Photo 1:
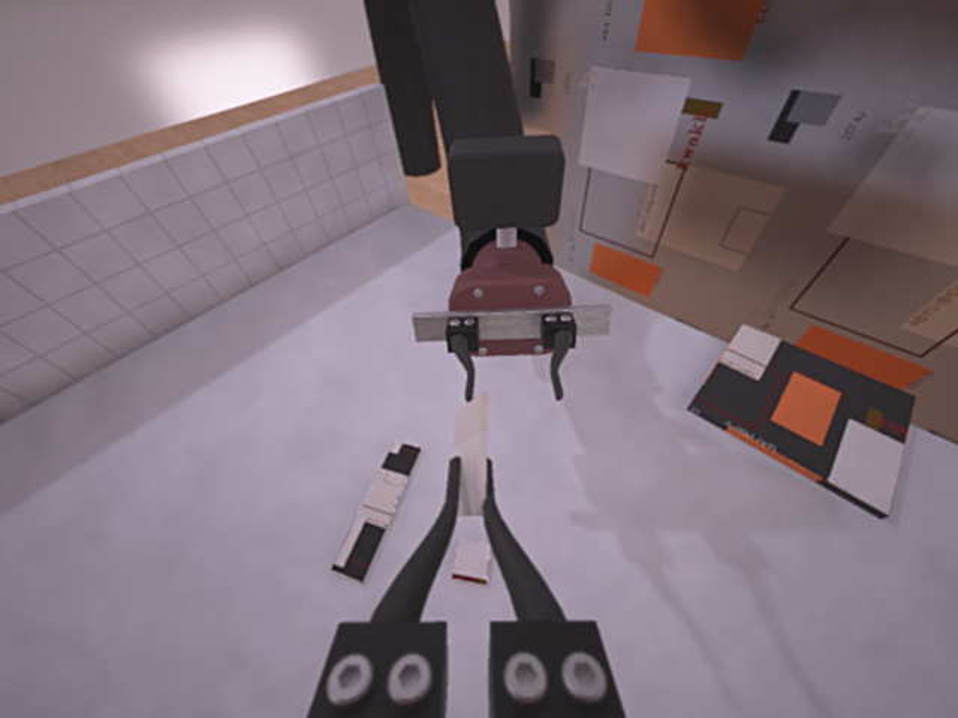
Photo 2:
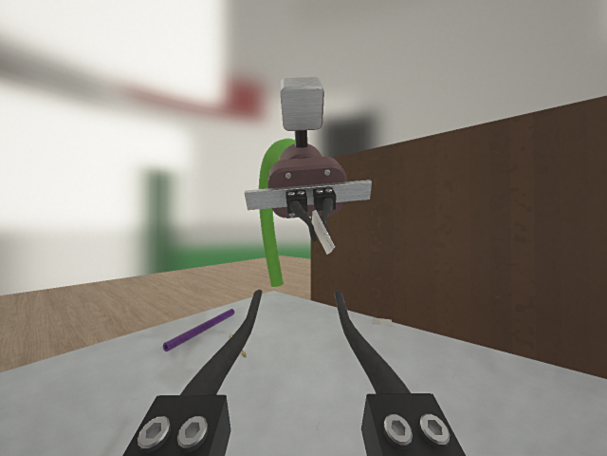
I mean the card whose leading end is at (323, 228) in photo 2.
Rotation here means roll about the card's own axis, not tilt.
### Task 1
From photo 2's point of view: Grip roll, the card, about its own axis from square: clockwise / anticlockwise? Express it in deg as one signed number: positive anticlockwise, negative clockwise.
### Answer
+20
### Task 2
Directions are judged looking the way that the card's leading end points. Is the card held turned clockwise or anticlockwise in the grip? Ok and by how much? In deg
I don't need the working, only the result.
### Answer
clockwise, 20°
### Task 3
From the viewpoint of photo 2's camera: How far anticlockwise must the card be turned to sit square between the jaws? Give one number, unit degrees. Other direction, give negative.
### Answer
-20
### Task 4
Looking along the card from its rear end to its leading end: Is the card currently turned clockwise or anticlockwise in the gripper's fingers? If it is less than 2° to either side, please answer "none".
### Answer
clockwise
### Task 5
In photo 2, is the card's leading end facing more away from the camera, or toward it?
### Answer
toward
